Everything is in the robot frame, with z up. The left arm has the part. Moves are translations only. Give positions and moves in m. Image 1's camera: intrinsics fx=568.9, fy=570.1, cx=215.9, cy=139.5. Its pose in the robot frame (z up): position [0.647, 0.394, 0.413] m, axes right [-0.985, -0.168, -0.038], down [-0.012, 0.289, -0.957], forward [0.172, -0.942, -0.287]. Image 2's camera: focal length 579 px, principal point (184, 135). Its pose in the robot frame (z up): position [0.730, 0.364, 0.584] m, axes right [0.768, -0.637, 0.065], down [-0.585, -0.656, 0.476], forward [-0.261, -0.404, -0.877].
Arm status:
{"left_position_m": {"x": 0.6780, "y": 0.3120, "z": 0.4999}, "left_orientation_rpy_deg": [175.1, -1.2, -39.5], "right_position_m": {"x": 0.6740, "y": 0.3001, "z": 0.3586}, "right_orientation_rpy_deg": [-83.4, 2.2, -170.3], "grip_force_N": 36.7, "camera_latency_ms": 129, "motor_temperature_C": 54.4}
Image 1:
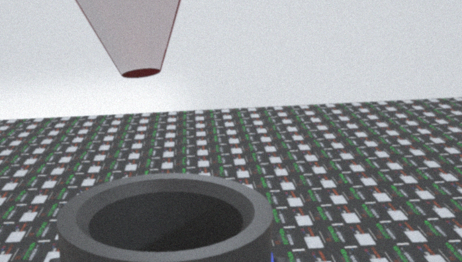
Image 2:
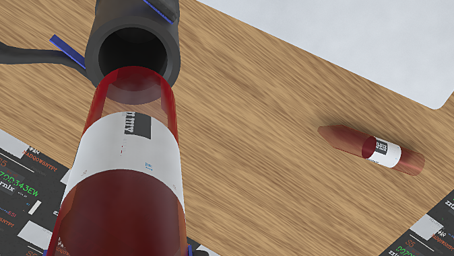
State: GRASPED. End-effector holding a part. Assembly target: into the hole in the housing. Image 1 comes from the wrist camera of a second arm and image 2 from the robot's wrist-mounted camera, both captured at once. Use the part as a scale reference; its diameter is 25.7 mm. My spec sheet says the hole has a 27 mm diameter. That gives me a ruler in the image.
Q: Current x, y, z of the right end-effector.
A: {"x": 0.6740, "y": 0.3001, "z": 0.3586}

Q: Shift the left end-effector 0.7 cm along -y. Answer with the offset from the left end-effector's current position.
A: {"x": 0.0000, "y": -0.0070, "z": 0.0000}

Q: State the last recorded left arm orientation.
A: [175.1, -1.2, -39.5]
